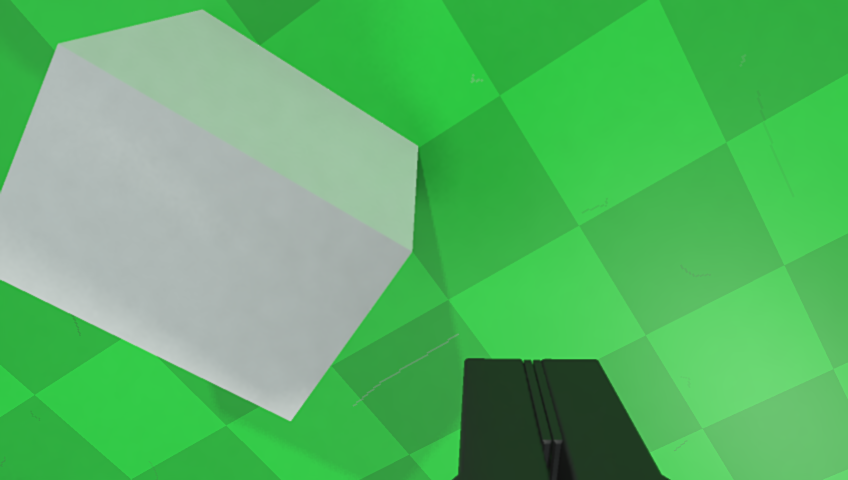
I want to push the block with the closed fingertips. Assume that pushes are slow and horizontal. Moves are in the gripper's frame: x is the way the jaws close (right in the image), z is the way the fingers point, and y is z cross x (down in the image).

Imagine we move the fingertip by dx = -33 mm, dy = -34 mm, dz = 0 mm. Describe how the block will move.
It slides, and turns counterclockwise by about 30° (seen from above).

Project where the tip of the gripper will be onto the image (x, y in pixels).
(307, 186)

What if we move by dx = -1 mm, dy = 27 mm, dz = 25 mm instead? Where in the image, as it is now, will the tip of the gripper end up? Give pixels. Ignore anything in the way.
(500, 415)

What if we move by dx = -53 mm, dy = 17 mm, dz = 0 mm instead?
(215, 463)
